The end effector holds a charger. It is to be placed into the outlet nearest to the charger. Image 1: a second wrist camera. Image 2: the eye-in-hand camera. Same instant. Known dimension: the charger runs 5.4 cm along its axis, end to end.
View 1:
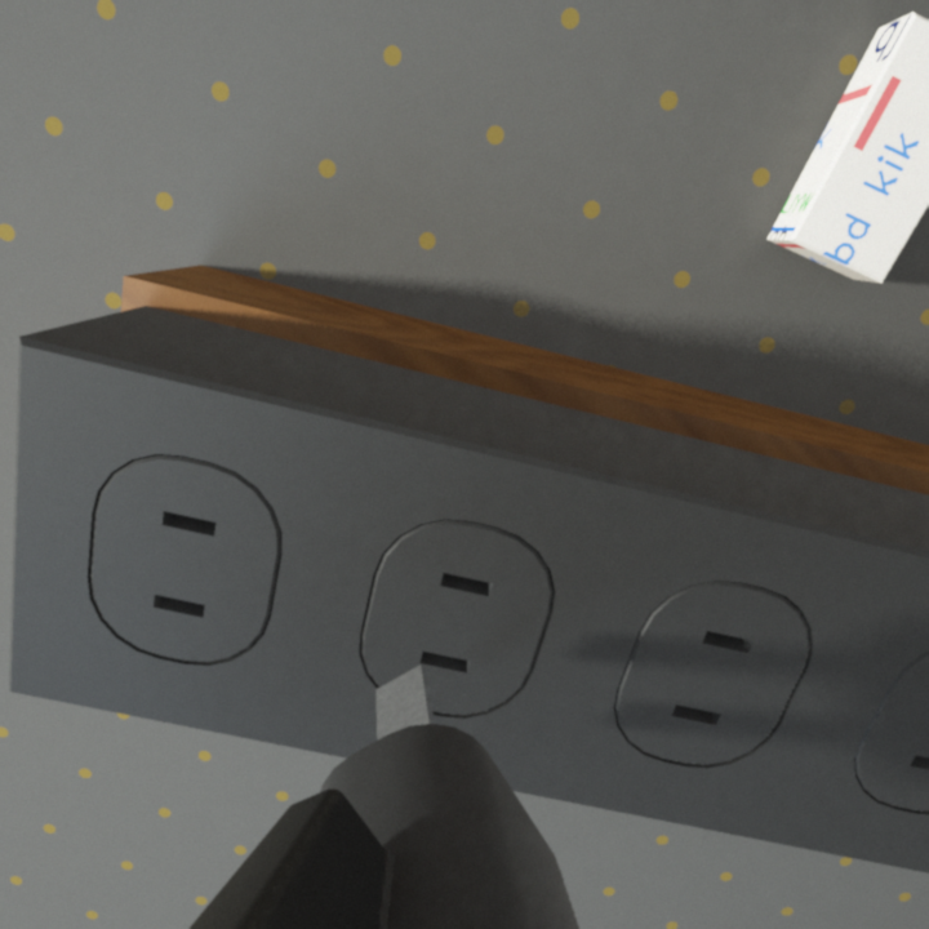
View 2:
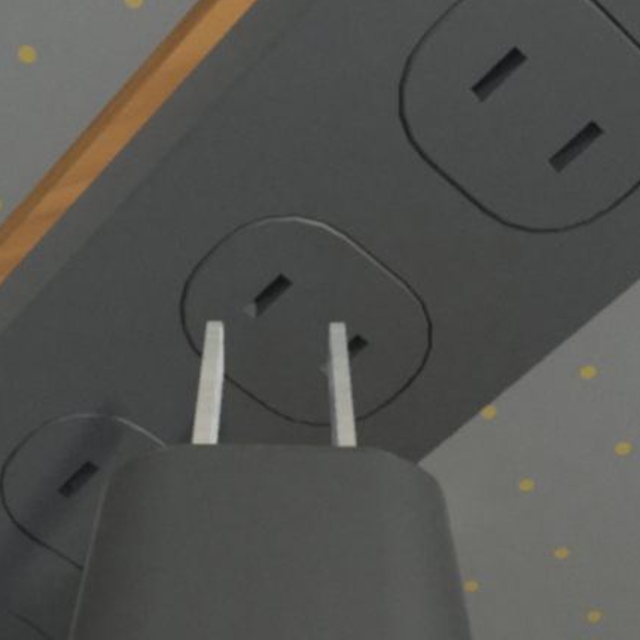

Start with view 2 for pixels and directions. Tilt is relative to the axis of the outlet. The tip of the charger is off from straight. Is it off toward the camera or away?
toward

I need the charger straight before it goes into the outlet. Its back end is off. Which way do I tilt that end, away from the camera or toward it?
Toward the camera.

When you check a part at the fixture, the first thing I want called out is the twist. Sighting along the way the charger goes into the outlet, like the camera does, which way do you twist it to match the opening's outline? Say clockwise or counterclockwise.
clockwise

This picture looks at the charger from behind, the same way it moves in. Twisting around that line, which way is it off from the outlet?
Counterclockwise.

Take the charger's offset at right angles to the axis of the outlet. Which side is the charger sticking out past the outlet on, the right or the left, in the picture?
left

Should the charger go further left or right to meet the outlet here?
right

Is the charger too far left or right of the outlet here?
left

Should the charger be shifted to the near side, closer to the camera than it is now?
No

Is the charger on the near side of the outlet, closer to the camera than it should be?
Yes

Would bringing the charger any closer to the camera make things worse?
Yes
